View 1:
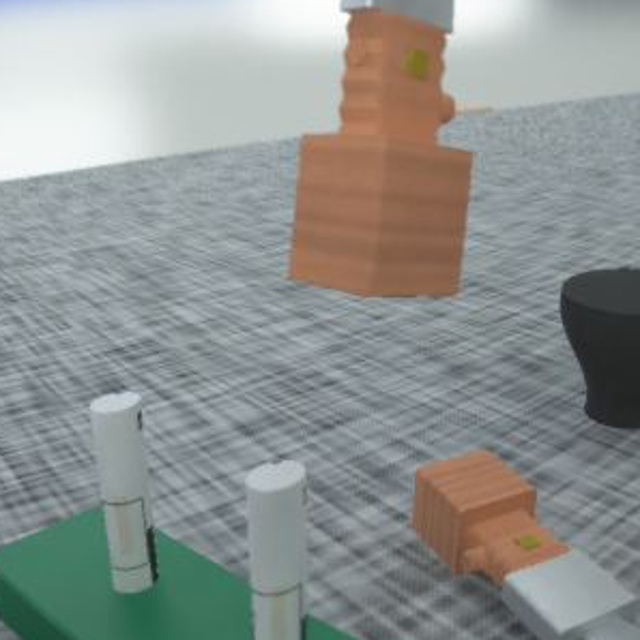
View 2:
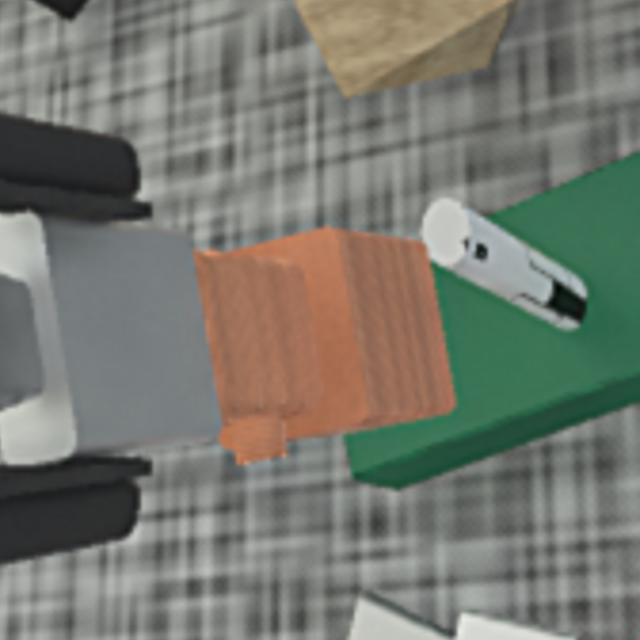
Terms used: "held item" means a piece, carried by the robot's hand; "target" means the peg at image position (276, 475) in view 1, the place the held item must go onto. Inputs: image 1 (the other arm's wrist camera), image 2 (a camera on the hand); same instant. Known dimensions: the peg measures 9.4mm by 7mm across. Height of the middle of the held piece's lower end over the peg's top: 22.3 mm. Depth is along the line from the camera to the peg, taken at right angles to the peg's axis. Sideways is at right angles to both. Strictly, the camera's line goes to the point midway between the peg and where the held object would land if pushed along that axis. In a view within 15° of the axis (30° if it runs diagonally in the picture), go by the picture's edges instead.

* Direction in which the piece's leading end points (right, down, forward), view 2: [0.35, 0.00, 0.94]

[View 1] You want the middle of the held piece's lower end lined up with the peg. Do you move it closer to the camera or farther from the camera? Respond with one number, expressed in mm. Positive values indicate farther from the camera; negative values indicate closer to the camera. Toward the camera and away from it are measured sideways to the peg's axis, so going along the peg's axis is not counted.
-14

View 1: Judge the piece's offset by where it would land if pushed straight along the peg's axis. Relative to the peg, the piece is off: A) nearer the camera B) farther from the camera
B

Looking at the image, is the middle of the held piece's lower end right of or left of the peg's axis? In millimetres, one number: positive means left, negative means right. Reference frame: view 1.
-14

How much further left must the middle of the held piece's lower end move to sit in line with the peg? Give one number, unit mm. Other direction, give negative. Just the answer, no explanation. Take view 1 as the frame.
14
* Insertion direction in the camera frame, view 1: [0.08, 0.98, 0.19]

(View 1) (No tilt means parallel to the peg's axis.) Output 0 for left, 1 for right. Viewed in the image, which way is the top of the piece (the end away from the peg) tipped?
1

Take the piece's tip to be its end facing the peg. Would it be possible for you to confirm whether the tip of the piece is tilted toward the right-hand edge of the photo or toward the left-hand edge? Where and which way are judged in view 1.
It is tilted toward the left-hand edge.

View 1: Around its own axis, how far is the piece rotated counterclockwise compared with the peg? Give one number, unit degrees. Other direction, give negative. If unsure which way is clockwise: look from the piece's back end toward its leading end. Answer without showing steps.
-9
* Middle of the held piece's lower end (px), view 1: (373, 287)
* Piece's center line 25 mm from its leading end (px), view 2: (254, 339)
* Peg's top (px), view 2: (445, 231)

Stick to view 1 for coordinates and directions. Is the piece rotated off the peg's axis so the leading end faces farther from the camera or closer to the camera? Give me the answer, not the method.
Closer
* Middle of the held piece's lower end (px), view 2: (374, 339)
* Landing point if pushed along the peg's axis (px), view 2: (467, 377)
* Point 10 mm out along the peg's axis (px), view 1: (273, 410)
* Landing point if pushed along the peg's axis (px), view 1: (373, 426)

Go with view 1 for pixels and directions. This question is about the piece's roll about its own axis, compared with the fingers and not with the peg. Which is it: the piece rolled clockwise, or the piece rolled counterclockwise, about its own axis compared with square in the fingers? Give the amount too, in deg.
11° counterclockwise
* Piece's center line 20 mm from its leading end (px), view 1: (388, 147)

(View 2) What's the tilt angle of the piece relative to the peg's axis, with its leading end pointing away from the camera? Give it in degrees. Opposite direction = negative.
9

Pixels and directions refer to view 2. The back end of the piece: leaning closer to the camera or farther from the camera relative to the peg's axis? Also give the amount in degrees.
9° closer

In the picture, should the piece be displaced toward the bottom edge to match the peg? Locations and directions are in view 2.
No
